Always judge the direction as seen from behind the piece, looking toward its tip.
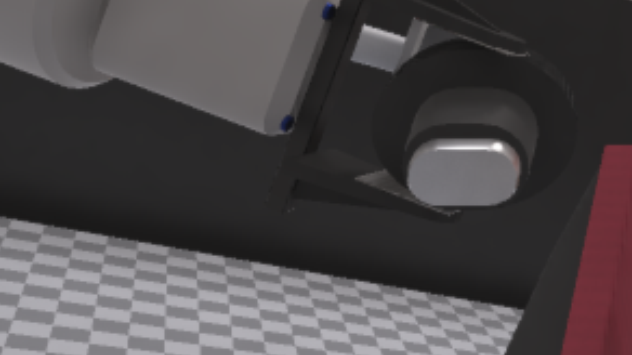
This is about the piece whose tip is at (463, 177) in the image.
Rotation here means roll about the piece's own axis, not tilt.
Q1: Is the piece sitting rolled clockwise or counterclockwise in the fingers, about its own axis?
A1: clockwise
